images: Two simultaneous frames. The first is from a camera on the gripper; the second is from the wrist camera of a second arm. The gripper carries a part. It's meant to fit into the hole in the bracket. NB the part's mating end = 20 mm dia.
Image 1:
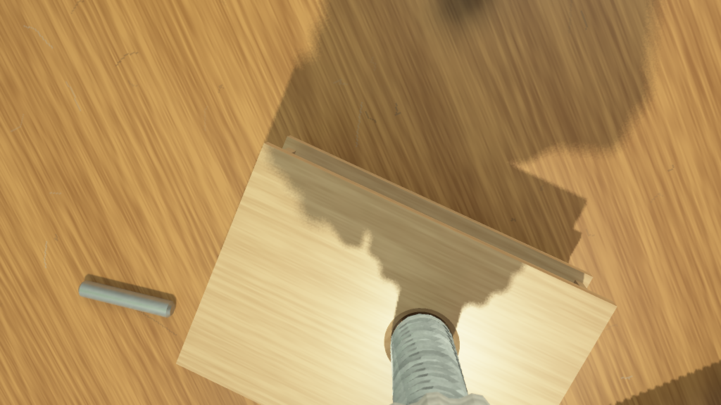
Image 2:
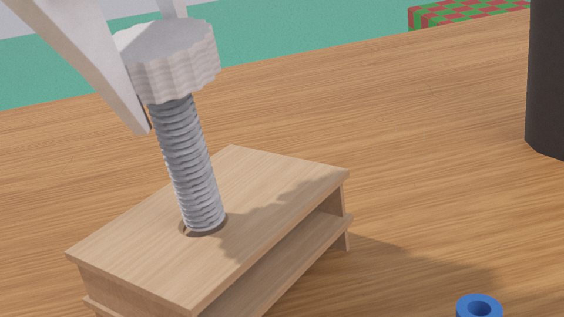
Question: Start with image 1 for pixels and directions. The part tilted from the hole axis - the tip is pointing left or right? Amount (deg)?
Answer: 6° left
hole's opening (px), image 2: (203, 222)
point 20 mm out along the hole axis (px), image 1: (419, 373)
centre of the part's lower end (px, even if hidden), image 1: (421, 342)
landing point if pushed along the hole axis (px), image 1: (421, 339)
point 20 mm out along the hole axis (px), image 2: (194, 186)
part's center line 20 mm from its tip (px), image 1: (426, 372)
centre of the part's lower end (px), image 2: (205, 219)
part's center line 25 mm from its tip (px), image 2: (192, 176)
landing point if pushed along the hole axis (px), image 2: (206, 222)
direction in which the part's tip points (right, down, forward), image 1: [0.03, -0.19, 0.98]
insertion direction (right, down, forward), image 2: [0.14, 0.88, 0.45]
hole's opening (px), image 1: (421, 343)
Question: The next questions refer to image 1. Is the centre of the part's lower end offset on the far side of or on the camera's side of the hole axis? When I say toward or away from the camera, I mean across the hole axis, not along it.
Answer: camera's side
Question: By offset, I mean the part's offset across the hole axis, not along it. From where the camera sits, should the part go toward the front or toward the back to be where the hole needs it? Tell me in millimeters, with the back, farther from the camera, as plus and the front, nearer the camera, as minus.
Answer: +1.4 mm
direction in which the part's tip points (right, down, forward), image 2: [0.16, 0.83, 0.53]
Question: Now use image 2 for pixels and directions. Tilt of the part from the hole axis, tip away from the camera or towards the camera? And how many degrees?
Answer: 5° away
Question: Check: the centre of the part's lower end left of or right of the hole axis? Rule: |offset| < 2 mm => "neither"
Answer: neither
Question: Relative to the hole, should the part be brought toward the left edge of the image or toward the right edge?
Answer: It should be brought toward the left edge.
